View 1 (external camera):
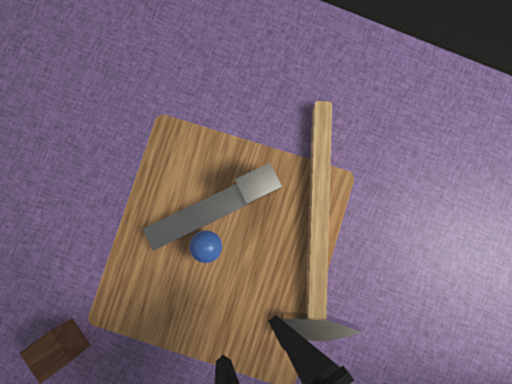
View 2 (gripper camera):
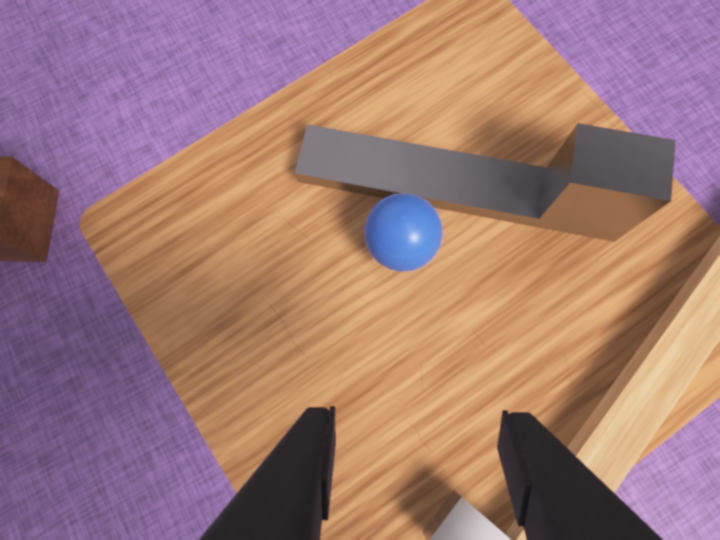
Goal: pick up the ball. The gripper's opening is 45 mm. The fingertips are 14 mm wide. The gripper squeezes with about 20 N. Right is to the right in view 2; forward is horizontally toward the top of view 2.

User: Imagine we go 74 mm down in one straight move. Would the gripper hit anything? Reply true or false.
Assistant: false
